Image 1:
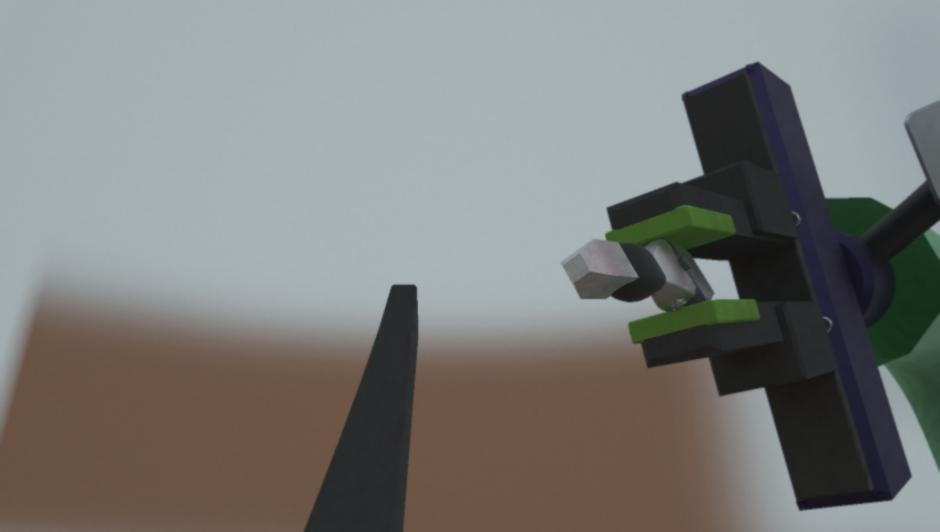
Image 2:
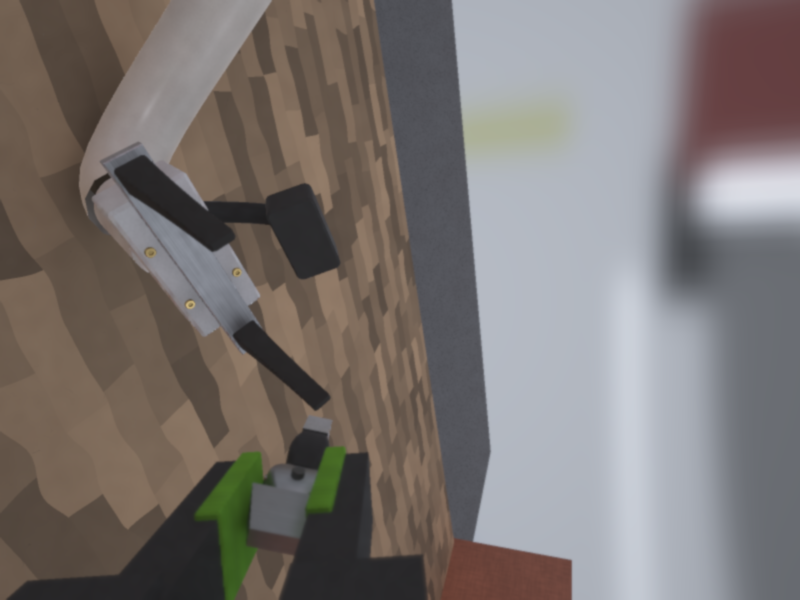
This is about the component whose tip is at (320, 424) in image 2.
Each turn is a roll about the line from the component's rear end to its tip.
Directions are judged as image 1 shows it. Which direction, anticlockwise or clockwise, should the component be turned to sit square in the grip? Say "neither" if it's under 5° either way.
clockwise
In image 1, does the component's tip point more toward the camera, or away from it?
toward
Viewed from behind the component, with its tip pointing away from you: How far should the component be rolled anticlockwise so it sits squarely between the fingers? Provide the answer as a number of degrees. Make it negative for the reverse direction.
+16.4
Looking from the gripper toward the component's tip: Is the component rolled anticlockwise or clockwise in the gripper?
clockwise
